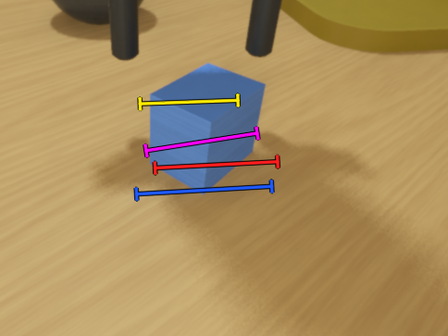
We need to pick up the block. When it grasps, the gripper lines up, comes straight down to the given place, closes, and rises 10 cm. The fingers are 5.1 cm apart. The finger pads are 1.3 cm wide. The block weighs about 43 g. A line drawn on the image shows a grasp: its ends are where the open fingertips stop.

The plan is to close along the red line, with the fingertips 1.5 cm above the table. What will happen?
It slips out as the fingers close.
